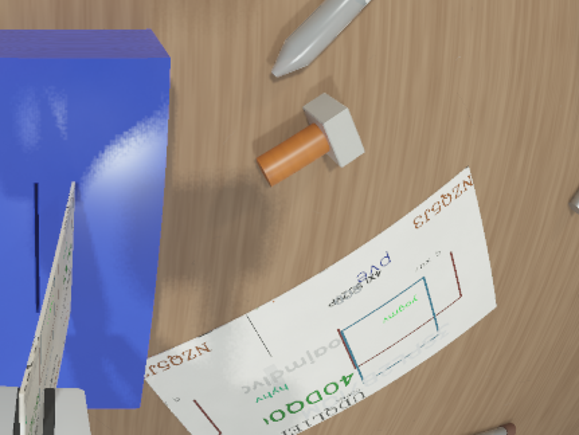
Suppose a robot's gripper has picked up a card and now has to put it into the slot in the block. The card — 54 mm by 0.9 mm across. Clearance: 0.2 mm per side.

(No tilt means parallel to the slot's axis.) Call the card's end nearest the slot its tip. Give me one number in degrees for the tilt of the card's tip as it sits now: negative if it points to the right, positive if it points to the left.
-3°
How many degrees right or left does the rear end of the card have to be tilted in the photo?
3° right.
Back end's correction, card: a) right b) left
a
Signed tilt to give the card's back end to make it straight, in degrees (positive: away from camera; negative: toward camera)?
-2°
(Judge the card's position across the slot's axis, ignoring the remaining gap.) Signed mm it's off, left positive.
-11 mm
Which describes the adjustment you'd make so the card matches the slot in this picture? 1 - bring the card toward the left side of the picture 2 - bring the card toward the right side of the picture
1
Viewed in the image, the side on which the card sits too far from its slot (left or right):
Right
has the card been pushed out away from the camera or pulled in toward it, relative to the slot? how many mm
pulled in toward the camera, 4 mm
